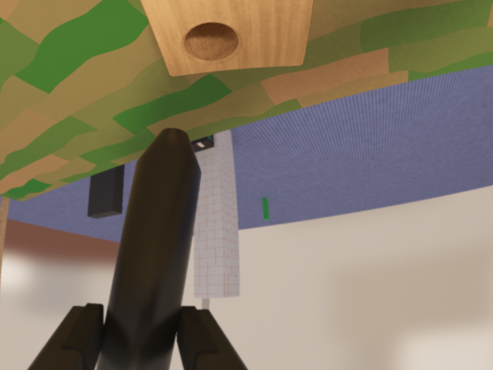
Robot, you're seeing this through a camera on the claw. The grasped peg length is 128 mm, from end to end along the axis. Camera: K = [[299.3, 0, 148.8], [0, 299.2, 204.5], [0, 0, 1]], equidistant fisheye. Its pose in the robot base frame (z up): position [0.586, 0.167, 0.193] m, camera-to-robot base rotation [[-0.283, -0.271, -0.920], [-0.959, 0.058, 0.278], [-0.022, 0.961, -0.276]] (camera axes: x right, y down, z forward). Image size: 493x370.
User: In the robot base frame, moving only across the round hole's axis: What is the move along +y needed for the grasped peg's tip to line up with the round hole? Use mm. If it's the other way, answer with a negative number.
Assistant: -22
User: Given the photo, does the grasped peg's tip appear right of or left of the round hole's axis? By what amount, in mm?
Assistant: 22 mm left
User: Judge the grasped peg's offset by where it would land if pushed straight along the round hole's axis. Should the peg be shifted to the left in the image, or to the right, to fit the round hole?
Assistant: It should be shifted to the right.
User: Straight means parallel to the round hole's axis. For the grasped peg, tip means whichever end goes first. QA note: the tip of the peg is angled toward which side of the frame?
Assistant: Right
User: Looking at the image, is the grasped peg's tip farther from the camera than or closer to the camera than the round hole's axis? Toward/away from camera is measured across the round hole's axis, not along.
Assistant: Farther
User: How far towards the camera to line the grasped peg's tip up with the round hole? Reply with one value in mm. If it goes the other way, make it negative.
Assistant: 2
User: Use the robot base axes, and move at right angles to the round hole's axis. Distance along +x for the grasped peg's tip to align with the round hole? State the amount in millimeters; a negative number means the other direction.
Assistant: 0
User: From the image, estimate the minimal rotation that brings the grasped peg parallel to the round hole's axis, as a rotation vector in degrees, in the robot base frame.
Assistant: [9, -2, 0]
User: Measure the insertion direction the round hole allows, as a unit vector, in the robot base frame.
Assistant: [0.00, 0.00, -1.00]
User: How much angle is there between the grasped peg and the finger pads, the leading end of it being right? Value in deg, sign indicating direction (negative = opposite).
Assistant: 9
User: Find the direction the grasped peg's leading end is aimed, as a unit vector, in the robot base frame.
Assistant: [-0.04, -0.15, -0.99]
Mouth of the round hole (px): [211, 45]
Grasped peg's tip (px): [174, 135]
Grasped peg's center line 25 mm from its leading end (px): [166, 184]
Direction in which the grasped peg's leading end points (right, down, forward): [0.18, -0.95, 0.27]
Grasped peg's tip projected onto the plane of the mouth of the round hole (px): [172, 50]
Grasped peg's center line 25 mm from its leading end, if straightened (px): [174, 185]
